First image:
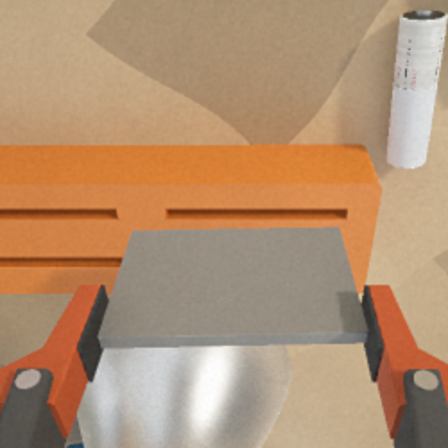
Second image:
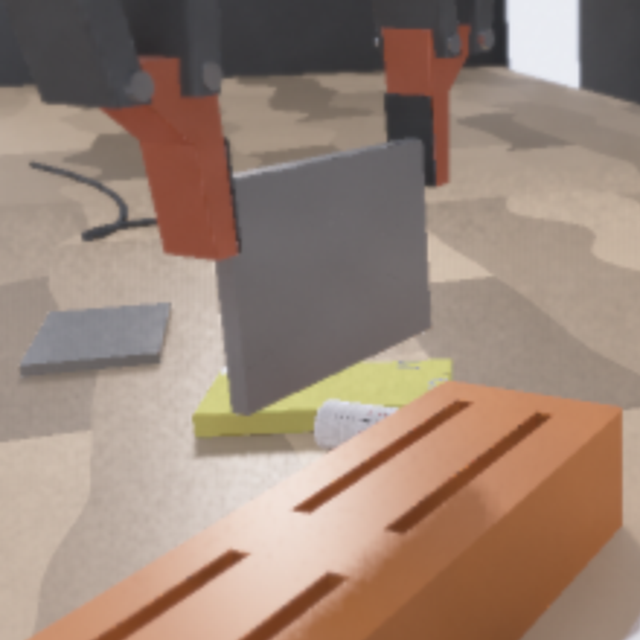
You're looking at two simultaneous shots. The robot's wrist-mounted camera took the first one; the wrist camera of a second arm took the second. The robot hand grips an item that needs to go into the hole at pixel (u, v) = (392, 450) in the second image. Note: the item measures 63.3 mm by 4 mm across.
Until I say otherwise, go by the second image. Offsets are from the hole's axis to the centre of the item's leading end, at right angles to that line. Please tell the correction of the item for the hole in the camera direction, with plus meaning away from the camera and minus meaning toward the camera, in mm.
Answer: +1.0 mm

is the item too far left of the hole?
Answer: yes
